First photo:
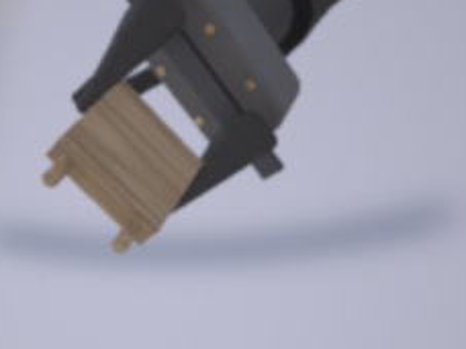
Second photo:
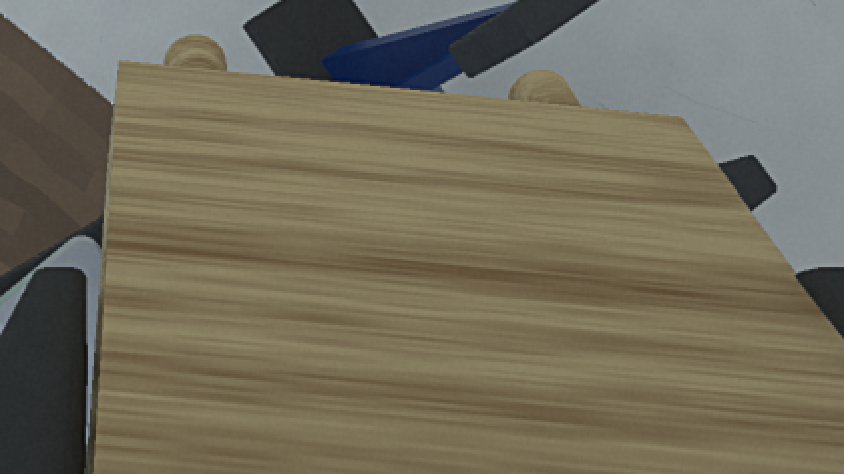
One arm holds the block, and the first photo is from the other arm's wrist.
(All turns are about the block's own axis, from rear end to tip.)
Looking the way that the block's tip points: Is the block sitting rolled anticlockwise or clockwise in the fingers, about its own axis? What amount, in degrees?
Clockwise, 5°
